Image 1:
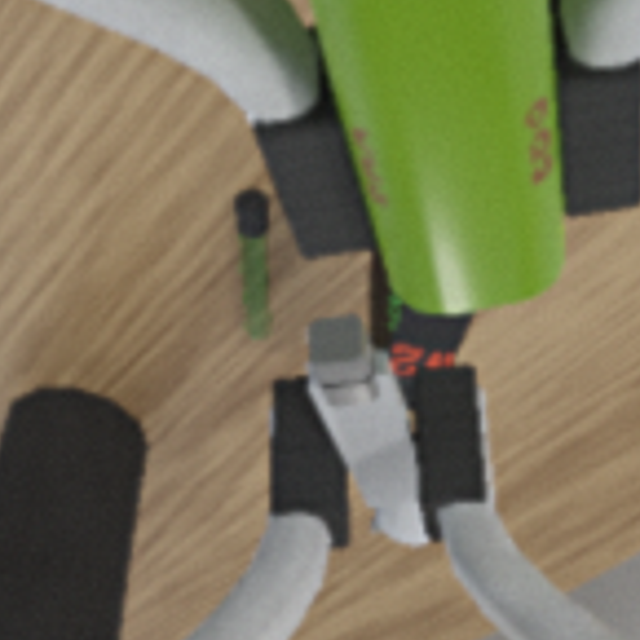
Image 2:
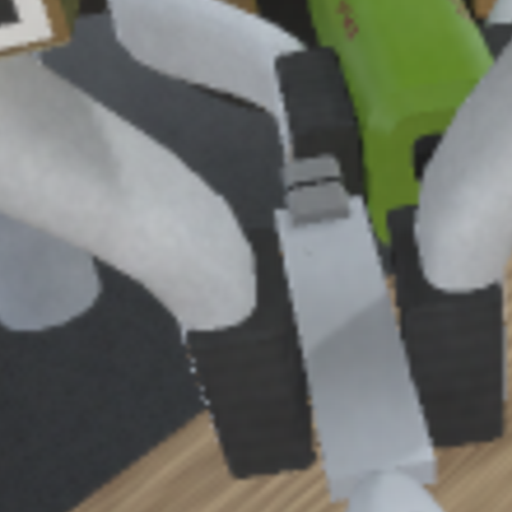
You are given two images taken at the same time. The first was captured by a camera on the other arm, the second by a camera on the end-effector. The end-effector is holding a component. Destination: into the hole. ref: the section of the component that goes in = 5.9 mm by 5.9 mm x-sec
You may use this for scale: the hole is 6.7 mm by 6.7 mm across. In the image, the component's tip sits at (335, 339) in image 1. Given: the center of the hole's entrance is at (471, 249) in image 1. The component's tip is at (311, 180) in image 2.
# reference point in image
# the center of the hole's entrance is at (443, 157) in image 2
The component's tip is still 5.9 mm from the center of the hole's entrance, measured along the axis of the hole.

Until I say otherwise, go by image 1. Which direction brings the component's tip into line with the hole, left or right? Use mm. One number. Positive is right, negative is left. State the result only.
15.8

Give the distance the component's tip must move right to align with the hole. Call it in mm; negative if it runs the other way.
15.8
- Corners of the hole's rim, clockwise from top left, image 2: (412, 137), (473, 128), (473, 176), (415, 185)
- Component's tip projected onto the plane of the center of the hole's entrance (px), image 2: (303, 148)

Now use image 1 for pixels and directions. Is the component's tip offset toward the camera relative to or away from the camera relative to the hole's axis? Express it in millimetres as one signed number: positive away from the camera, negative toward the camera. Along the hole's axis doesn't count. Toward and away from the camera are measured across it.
-1.8

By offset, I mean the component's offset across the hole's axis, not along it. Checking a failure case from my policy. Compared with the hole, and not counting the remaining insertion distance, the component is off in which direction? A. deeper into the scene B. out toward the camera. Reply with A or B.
B
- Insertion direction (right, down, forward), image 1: [-0.10, -0.60, -0.79]
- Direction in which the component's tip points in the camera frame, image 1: [-0.10, -0.60, -0.79]
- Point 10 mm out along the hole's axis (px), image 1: (482, 304)
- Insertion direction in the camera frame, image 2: [-0.18, -0.77, 0.61]
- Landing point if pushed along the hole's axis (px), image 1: (322, 307)
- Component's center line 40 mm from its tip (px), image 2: (383, 485)
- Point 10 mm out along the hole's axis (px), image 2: (465, 212)

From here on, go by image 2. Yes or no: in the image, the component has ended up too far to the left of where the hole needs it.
Yes

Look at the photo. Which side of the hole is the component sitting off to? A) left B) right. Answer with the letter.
A
